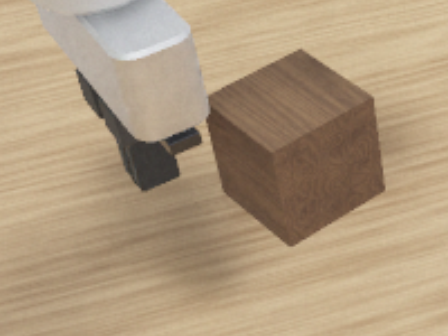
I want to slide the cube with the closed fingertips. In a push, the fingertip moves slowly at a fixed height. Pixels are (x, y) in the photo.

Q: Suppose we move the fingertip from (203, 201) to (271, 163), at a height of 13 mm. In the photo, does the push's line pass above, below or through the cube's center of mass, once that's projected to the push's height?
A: Above it

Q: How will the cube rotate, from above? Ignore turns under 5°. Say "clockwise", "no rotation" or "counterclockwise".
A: clockwise
